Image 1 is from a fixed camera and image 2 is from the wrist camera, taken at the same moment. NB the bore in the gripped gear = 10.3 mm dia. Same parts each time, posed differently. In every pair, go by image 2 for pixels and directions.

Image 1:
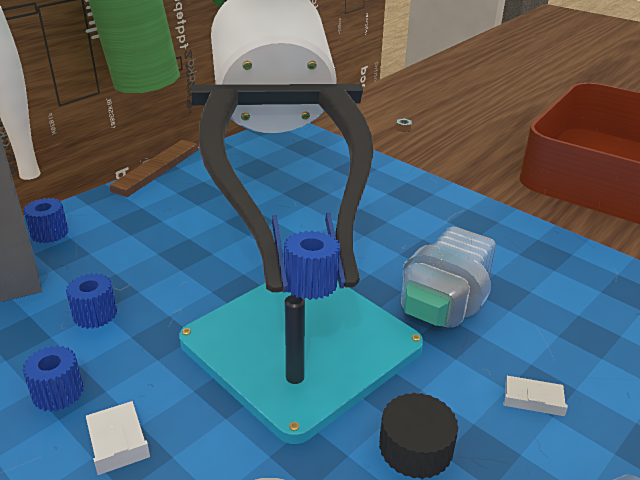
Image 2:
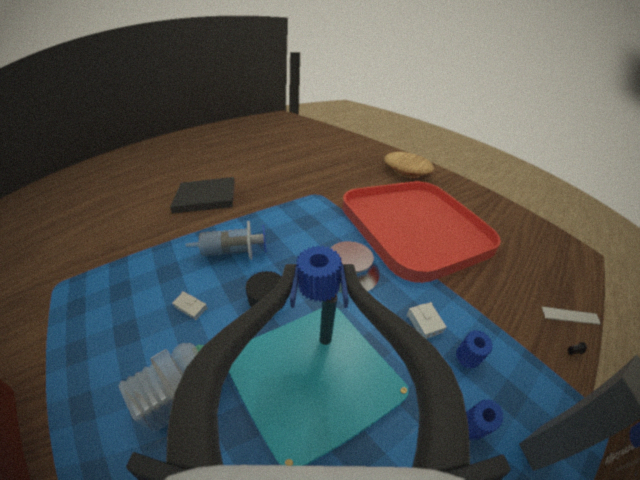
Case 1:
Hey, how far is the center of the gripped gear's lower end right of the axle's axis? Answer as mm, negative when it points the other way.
-6.7
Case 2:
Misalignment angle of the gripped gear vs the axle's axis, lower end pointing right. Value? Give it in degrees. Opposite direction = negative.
+2
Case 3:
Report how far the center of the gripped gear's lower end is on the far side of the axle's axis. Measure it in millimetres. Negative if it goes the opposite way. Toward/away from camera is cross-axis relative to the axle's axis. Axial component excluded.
+0.2
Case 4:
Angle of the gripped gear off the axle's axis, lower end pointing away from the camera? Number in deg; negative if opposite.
+3
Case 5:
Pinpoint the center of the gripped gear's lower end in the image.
(319, 285)
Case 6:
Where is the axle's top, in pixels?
(330, 296)

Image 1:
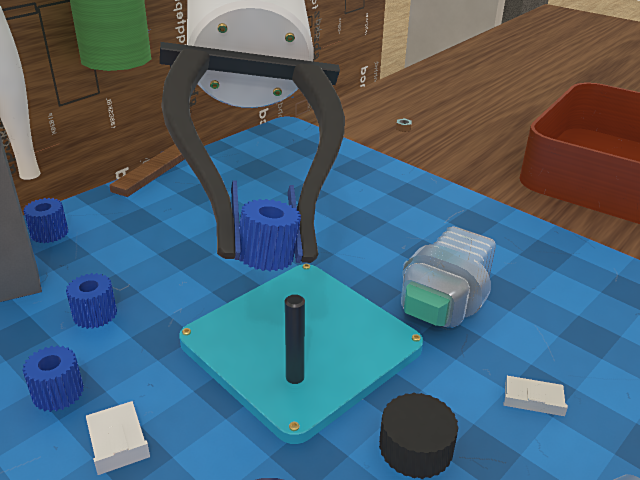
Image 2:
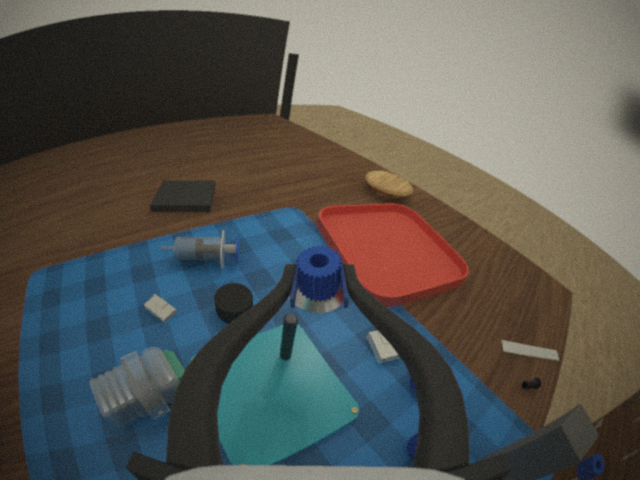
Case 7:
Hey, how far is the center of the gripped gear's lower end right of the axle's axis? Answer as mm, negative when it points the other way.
+12.6
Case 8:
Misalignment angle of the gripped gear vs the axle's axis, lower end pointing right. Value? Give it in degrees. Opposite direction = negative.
+9
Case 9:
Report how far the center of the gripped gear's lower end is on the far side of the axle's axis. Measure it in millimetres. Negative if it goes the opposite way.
+6.0
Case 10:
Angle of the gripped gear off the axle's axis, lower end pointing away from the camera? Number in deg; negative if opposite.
+5
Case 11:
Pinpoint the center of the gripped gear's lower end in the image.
(319, 285)
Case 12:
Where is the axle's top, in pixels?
(291, 318)

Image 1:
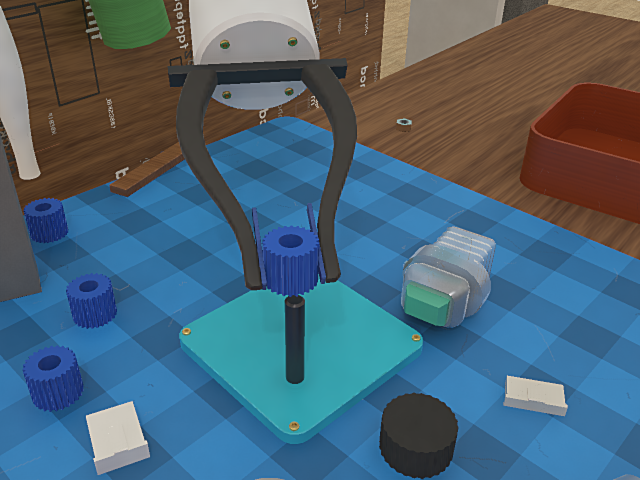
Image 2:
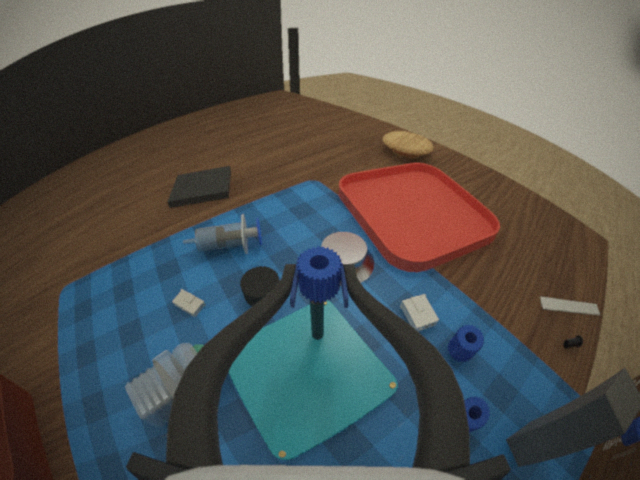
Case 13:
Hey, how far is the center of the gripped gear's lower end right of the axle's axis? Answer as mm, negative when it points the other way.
+1.7
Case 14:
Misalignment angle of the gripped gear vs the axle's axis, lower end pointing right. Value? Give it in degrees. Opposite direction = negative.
0
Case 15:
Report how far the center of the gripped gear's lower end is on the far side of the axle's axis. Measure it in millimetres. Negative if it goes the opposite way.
+0.2
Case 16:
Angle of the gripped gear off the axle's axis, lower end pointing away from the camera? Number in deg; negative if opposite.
0
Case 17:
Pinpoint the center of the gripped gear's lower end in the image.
(319, 285)
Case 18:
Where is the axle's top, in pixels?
(316, 297)

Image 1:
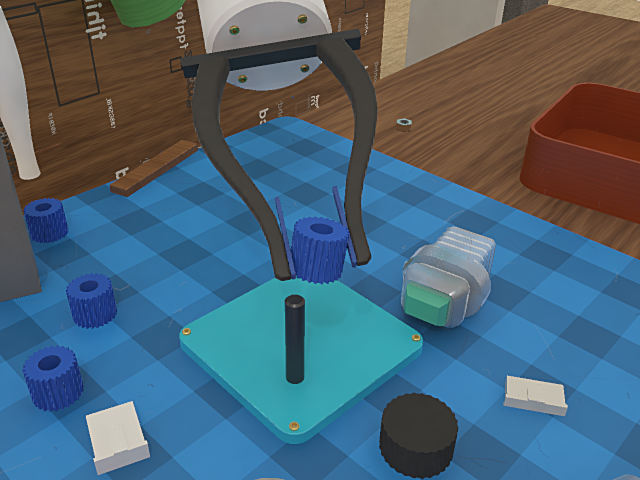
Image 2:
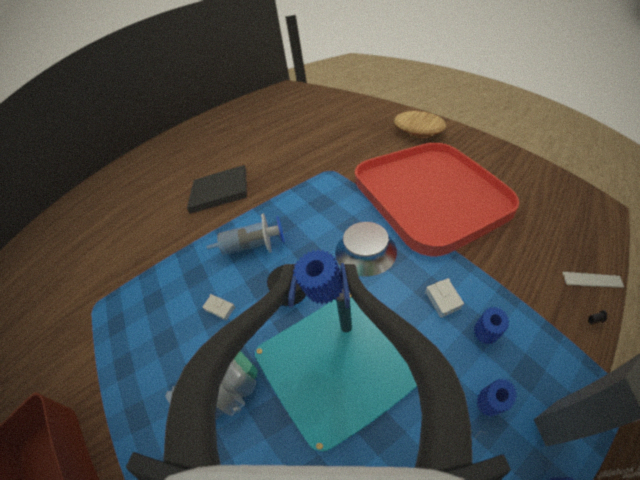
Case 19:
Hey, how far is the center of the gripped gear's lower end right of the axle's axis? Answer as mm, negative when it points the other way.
-9.5
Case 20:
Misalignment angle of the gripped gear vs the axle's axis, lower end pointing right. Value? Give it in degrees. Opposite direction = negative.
+9
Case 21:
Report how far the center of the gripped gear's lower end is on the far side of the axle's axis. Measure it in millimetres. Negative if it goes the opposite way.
-0.9
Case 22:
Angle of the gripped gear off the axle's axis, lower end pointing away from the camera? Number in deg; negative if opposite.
+5
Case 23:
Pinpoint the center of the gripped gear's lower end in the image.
(324, 285)
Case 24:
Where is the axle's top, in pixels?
(342, 294)

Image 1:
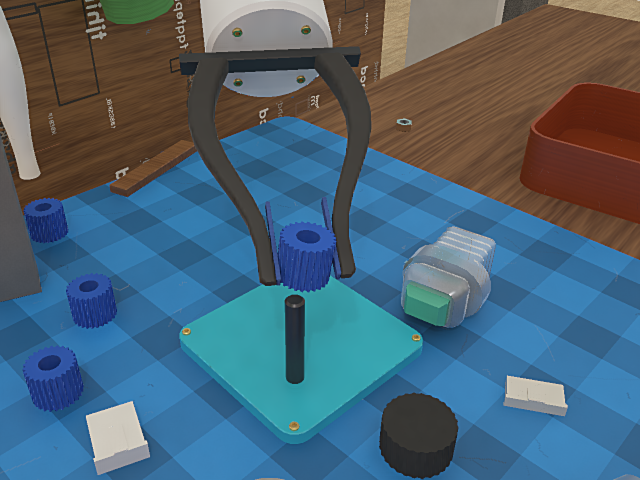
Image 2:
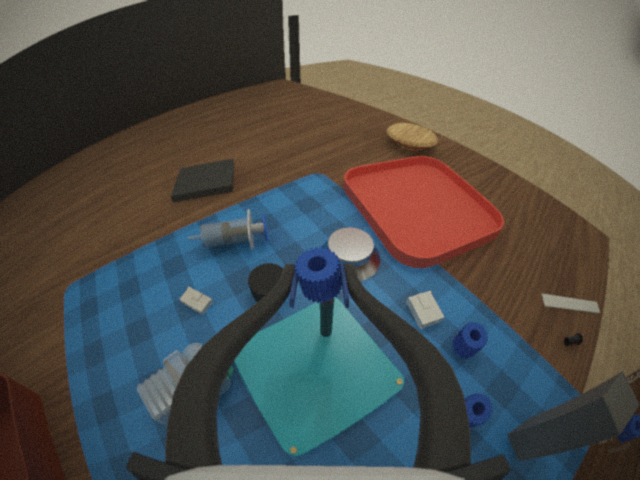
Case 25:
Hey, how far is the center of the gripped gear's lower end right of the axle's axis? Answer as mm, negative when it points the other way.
-3.3
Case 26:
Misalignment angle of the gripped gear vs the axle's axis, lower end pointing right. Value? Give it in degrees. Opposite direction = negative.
+7
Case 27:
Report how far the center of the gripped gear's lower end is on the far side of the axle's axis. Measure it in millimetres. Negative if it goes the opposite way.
0.0
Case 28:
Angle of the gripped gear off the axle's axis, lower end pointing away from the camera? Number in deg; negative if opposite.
0
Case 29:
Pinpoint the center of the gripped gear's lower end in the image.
(321, 285)
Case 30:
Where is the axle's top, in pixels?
(327, 297)
